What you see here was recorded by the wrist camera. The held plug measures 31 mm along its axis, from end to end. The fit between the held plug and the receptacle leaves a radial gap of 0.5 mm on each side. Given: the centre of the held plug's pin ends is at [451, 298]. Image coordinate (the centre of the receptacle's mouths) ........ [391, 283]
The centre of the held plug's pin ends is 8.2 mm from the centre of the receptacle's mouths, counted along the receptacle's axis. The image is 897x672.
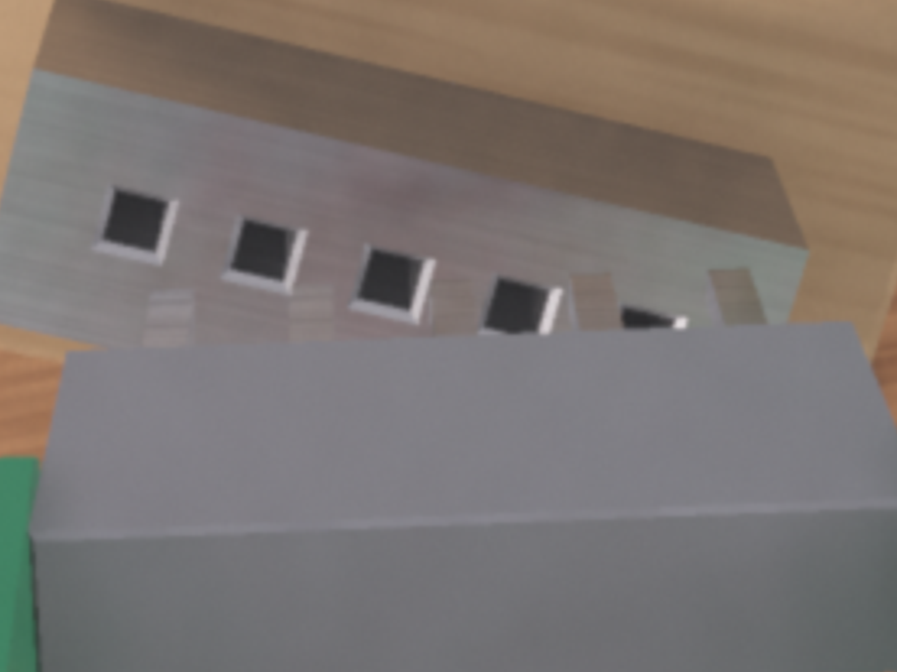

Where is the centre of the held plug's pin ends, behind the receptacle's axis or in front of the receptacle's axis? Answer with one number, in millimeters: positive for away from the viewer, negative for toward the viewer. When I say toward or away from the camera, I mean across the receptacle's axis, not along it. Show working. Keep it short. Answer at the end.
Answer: Leading end at [451, 298], receptacle at [391, 283]
Gap along the axis ≈ 8.2 mm
Pushed straight in, it lands at [445, 236]
Its miss has a component of 43.6 px toward the viewer
Scale that way ≈ 15.27 px/mm
Offset = 43.6 / 15.27 = 2.9 mm
So: -2.9
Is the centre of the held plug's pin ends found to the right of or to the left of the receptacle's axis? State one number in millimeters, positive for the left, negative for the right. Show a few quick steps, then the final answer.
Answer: Leading end at [451, 298], receptacle at [391, 283]
Gap along the axis ≈ 8.2 mm
Pushed straight in, it lands at [445, 236]
Its miss has a component of 57.2 px to the right
Scale that way ≈ 16.45 px/mm
Offset = 57.2 / 16.45 = 3.5 mm
So: -3.5
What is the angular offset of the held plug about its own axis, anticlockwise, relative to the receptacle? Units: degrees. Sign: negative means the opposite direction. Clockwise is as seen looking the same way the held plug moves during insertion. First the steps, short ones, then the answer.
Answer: Across its leading end, its midline runs from [151, 309] to [748, 287]
Matched to the receptacle, that would run from [160, 231] to [737, 364]
So it's rolled about 16° anticlockwise
So: 16
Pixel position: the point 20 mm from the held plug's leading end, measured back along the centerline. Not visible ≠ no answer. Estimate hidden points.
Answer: [469, 483]
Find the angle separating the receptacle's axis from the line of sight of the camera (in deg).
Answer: 26
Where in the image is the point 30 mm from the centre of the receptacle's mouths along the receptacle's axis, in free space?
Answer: [404, 560]
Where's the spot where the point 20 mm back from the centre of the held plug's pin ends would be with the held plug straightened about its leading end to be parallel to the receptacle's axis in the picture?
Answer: [469, 483]
